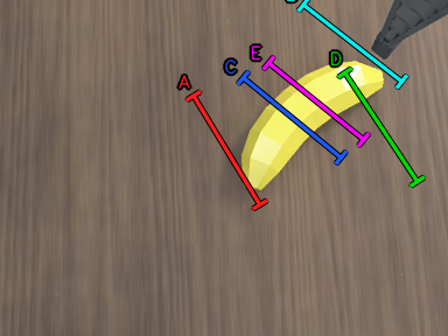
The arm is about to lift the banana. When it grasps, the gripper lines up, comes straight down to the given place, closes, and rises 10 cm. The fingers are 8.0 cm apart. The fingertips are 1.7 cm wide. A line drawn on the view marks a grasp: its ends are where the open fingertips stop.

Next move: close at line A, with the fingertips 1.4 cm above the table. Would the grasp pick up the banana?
No.
